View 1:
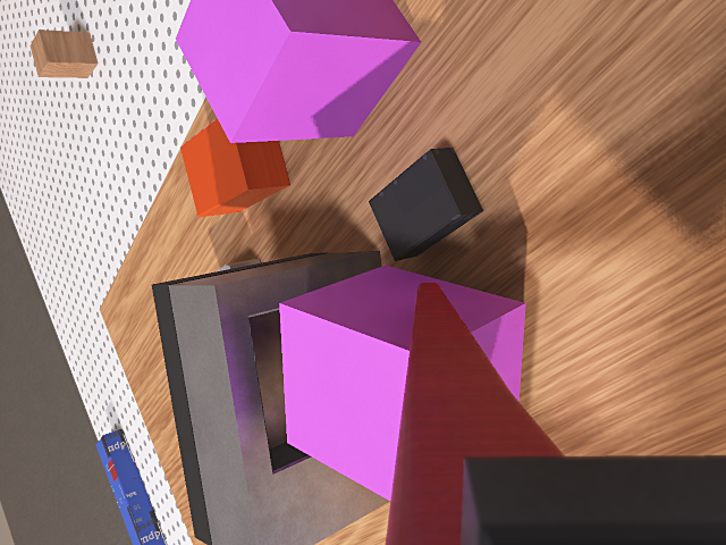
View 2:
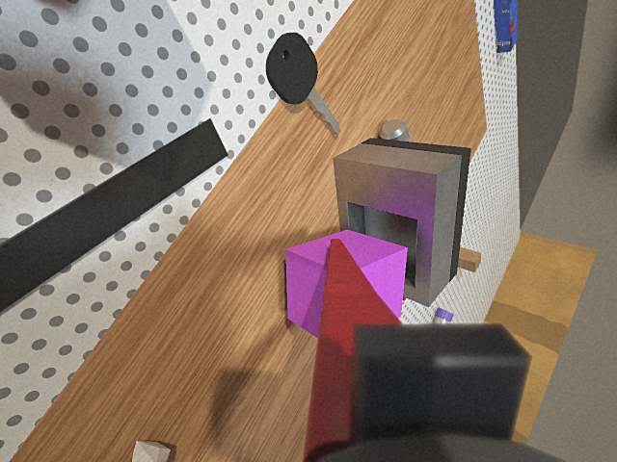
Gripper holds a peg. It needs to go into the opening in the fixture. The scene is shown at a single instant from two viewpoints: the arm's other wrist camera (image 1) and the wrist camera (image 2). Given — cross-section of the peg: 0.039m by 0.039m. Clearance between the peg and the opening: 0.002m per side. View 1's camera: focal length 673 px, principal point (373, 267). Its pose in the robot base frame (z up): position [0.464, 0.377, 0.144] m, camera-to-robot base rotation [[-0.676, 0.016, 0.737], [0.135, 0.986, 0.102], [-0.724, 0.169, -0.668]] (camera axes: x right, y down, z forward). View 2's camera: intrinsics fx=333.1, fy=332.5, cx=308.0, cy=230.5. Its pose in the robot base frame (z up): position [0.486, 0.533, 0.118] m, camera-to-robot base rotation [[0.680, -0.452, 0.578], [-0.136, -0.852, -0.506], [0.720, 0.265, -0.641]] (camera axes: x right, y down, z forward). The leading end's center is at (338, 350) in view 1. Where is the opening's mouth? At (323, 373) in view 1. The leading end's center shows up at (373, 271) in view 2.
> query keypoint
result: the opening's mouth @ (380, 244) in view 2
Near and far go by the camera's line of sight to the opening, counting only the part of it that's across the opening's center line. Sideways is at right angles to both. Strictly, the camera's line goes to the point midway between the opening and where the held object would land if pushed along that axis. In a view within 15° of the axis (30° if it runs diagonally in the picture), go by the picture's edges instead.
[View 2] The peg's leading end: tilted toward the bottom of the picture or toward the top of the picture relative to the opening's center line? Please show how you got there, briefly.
Leading end at (373, 271)
30 mm back along its center line: (335, 289)
If it were straight, that would be at (338, 302)
The difference has a component of 12.7 px toward the top of the picture
At about 2.07 px/mm, that's 12.7 / 2.07 = 6.1 mm
Its rear end leans asin(6.1 / 30) = 12° that way, so its leading end points toward the bottom of the picture
Final answer: Down
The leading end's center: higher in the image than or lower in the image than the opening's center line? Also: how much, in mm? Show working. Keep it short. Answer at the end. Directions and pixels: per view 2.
Leading end at (373, 271), opening at (380, 244)
Gap along the axis ≈ 13.3 mm
Pushed straight in, it lands at (386, 259)
Its miss has a component of 15.6 px toward the bottom of the picture
Scale that way ≈ 1.79 px/mm
Offset = 15.6 / 1.79 = 8.7 mm
Final answer: Lower, 8.7 mm
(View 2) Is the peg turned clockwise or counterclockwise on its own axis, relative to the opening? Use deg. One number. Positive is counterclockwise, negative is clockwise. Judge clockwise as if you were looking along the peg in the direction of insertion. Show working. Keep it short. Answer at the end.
Across its leading end, its midline runs from (371, 302) to (375, 237)
Matched to the opening, that would run from (369, 301) to (377, 238)
So it's rolled about 4° counterclockwise
Final answer: 4
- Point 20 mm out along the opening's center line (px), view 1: (370, 381)
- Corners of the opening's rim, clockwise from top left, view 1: (250, 317), (367, 287), (386, 421), (274, 471)
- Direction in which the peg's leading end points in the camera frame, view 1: [-0.74, -0.21, 0.64]
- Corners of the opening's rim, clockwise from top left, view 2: (346, 202), (416, 220), (414, 287), (352, 262)
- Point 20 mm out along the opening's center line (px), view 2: (359, 261)
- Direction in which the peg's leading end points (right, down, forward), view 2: [0.74, -0.22, 0.63]
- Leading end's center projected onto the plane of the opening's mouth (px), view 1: (308, 346)
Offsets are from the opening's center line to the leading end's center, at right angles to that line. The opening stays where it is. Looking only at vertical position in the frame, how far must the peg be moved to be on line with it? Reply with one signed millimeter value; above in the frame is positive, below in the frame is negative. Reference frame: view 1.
-7.0 mm
